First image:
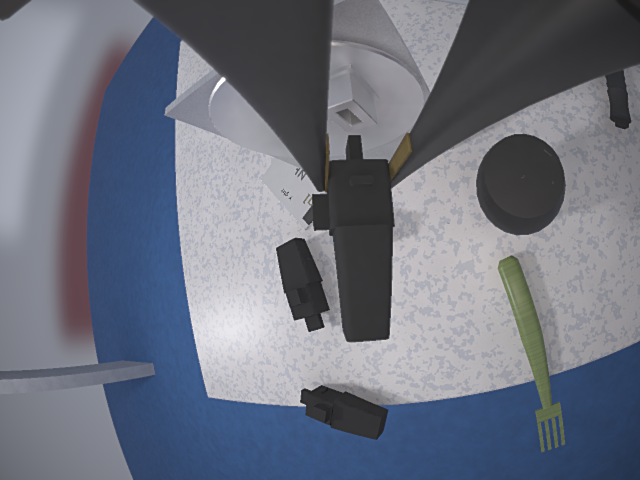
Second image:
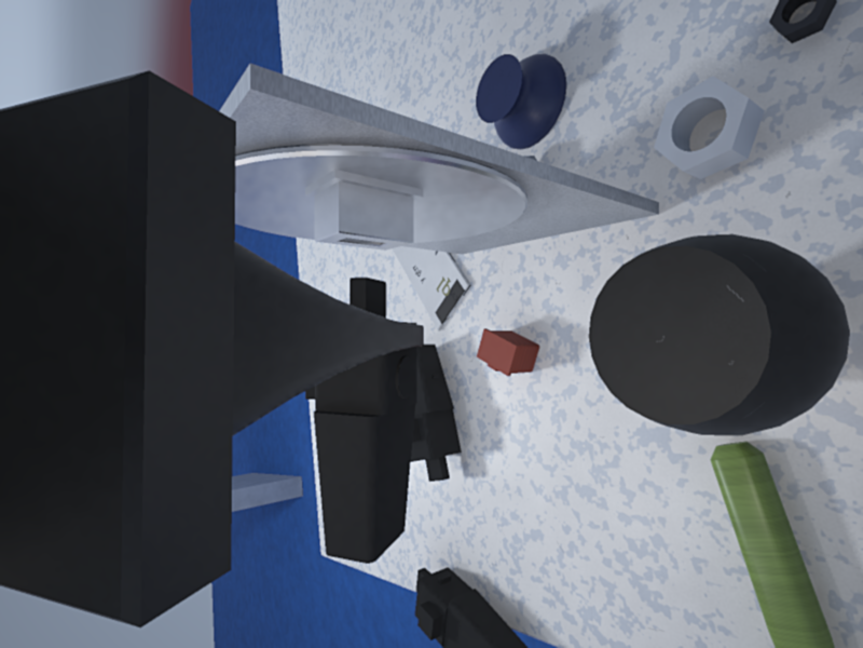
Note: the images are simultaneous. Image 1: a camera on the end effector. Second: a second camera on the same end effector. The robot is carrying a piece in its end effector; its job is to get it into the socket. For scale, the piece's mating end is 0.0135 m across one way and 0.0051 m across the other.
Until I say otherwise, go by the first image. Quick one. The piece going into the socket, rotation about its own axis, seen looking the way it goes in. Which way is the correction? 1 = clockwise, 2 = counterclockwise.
2
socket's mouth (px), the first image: (349, 117)
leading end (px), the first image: (352, 142)
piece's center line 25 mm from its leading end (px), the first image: (357, 201)
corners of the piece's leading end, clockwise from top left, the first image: (348, 135), (360, 135), (356, 148), (345, 148)
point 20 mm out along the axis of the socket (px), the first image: (354, 161)
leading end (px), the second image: (368, 279)
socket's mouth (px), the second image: (364, 242)
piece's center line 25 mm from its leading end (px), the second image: (368, 365)
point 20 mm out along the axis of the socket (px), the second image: (364, 311)
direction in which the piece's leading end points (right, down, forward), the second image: [0.00, -1.00, 0.01]
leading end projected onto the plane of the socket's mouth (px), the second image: (368, 243)
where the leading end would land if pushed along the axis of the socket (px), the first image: (350, 119)
